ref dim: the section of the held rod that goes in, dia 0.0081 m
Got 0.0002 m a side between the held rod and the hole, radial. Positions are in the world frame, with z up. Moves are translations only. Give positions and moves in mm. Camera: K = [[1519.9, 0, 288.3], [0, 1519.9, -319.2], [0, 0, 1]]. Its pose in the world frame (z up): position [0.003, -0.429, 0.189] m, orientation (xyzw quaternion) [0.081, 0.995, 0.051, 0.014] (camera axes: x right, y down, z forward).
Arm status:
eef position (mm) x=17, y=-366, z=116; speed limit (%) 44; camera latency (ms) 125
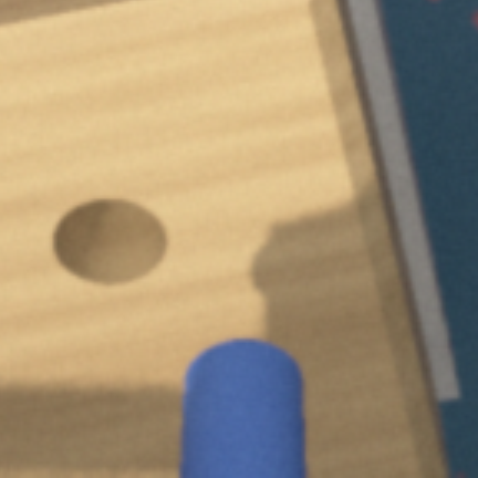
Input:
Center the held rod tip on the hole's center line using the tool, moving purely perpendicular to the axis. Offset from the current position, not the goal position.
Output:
x=10, y=-2, z=1
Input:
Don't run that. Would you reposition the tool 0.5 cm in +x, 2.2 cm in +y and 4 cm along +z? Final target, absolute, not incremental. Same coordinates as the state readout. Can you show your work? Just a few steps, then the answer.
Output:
Now at x=17, y=-366, z=116
Move by x=5, y=22, z=40
x: 17 + 5 = 22
y: -366 + 22 = -344
z: 116 + 40 = 156
So: x=22, y=-344, z=156
